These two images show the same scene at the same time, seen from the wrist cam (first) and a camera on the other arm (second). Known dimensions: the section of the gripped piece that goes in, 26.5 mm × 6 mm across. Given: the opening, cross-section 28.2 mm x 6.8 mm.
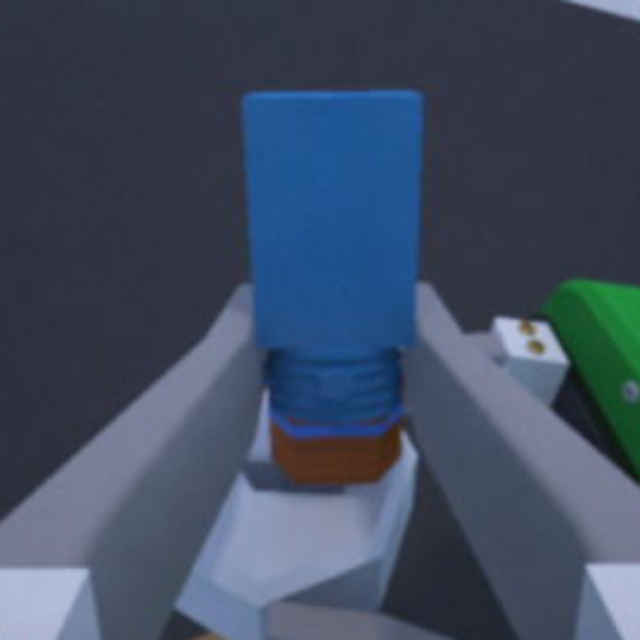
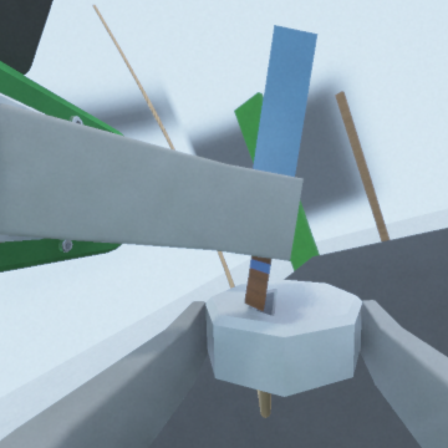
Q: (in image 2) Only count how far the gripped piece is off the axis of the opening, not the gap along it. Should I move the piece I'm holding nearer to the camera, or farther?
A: I should move it farther.
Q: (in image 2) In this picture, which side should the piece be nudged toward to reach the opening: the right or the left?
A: It should be nudged toward the right.
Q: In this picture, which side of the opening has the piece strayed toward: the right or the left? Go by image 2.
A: It has strayed toward the left.
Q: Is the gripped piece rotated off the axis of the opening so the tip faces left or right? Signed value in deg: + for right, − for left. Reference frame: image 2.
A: -9
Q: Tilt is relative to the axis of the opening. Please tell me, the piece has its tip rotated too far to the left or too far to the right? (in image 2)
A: Too far to the left.
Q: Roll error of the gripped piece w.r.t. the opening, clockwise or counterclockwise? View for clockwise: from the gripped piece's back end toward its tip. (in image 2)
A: Counterclockwise
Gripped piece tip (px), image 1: [336, 472]
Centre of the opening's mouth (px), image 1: [298, 473]
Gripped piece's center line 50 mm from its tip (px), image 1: [333, 231]
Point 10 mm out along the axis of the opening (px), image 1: [296, 438]
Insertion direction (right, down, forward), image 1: [0.00, 0.92, 0.40]
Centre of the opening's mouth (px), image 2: [263, 299]
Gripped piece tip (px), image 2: [256, 297]
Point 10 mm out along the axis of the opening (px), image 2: [263, 272]
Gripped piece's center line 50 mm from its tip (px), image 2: [280, 141]
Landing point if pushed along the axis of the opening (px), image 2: [256, 307]
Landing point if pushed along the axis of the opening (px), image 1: [336, 483]
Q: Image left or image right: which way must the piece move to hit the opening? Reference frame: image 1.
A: Image left
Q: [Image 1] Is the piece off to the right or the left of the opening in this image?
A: The right
